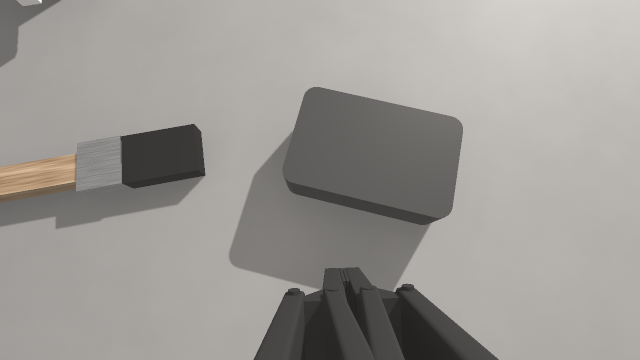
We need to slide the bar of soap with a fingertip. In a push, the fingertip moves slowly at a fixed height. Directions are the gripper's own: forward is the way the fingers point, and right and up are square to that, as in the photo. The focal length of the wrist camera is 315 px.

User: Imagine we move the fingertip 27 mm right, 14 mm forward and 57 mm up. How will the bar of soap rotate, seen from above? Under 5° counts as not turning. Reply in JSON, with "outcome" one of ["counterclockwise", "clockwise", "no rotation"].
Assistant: {"outcome": "counterclockwise"}

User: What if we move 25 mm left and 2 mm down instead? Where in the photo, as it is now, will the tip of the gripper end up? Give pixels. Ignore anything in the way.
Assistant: (294, 295)
